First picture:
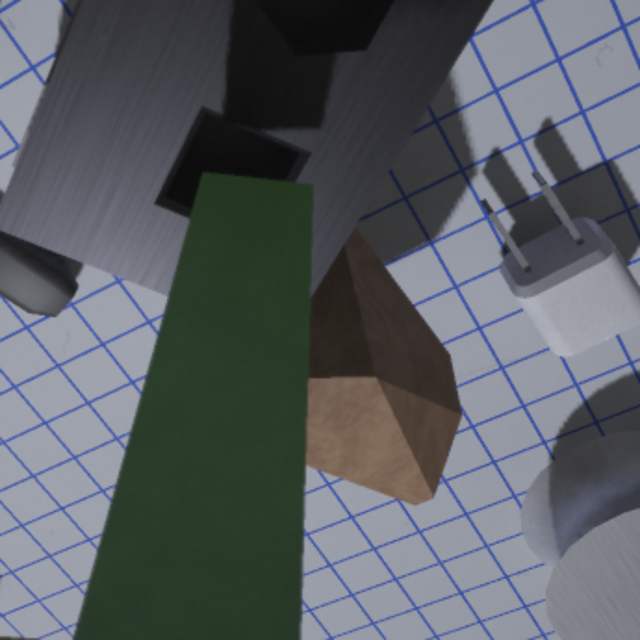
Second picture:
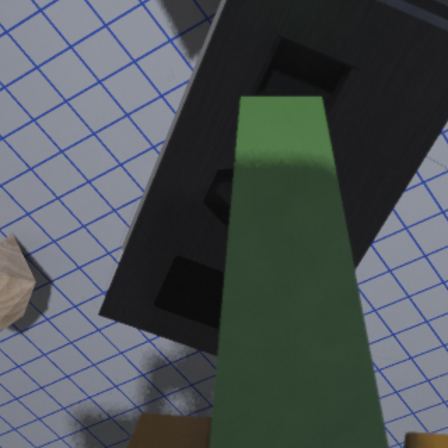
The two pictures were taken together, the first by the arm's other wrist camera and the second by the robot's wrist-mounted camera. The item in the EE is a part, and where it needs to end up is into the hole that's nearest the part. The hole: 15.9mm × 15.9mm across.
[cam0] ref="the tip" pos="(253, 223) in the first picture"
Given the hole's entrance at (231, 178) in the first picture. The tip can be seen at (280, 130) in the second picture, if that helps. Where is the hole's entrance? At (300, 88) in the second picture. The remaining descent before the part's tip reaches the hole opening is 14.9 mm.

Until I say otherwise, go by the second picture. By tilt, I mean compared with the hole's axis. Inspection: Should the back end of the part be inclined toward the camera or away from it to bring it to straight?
The back end should be inclined 4° away from the camera.
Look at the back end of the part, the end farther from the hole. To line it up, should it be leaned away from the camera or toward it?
Away
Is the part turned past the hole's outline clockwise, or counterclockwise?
counterclockwise
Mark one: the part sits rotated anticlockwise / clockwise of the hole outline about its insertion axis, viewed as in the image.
anticlockwise
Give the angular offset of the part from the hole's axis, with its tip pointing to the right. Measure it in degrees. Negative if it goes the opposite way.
-6
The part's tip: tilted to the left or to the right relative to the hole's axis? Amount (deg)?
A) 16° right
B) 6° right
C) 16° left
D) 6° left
D
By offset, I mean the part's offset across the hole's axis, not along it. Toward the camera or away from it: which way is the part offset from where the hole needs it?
Away
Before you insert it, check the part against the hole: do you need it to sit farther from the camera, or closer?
Closer
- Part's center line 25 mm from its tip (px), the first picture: (235, 348)
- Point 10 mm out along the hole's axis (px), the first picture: (232, 210)
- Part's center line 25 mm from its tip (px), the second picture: (284, 215)
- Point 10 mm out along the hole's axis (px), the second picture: (297, 113)
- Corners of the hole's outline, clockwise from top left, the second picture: (280, 41), (352, 71), (320, 131), (251, 104)
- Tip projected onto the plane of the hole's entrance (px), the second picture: (287, 91)
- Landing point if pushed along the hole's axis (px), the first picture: (249, 173)
